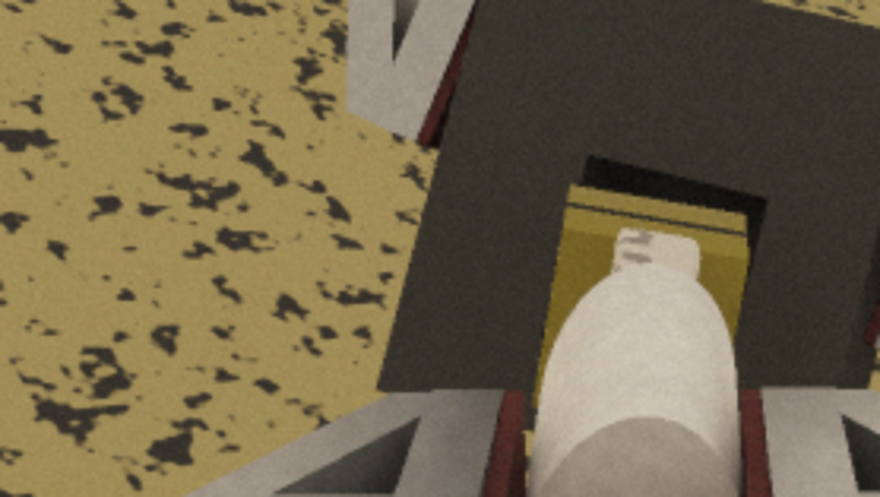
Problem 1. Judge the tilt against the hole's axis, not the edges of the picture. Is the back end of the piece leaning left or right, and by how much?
Right, 9.0°

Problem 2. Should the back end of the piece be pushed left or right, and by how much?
Left, 9.0°

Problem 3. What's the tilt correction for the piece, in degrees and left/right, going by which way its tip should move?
9.0° right

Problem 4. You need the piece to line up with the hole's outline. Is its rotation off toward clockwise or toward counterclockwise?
It's off toward counterclockwise.

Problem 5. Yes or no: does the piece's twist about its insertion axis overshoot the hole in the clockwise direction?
No

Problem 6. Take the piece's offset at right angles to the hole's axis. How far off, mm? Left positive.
-0.7 mm

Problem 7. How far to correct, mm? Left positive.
0.7 mm

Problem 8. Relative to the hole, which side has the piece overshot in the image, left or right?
Right

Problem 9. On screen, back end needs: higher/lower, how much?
Higher, 19.8°

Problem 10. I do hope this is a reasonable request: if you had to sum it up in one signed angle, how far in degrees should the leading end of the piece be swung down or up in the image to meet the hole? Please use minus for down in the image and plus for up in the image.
-19.8°

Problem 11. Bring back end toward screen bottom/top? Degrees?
Toward screen top, 19.8°

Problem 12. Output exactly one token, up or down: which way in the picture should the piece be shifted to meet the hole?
up

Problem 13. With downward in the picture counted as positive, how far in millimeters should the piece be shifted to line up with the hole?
-1.2 mm
